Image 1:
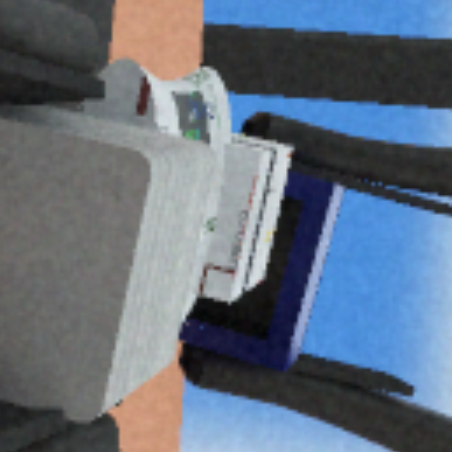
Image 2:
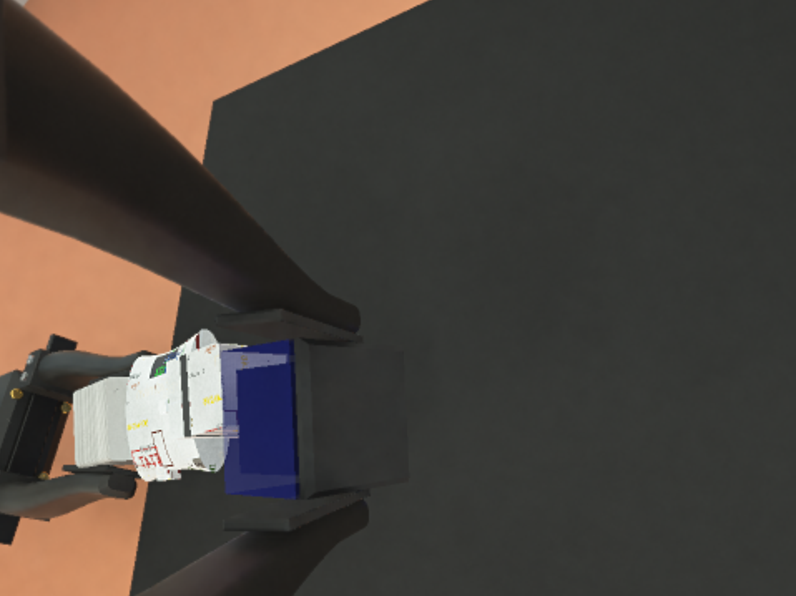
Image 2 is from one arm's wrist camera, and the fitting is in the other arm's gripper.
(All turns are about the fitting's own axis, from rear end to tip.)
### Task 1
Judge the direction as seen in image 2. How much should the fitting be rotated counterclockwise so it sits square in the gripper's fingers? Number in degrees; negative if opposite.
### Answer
-17

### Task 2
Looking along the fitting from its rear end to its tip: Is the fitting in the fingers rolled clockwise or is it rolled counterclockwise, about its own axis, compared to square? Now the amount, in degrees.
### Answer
Clockwise, 17°

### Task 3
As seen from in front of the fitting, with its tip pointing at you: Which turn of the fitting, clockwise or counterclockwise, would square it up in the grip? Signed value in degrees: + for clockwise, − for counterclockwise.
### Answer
17

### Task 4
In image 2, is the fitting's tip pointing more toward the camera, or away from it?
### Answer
Toward
